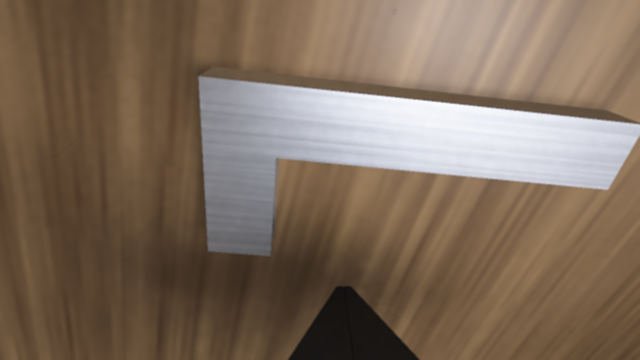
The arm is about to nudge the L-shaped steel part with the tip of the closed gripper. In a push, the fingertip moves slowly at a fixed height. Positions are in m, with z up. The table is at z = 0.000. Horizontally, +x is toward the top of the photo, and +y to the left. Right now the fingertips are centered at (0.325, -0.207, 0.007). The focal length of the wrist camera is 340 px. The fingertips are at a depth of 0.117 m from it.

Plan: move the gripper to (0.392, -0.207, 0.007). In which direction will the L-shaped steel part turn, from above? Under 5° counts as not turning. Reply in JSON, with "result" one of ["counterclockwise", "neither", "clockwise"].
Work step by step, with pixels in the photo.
The push goes from (343, 289) to (353, 93).
In the photo, it goes mostly up.
The center of mass is at (372, 146).
The push's line passes left of the center of mass.
Pushing up, left of the center of mass, turns it clockwise.
Answer: {"result": "clockwise"}
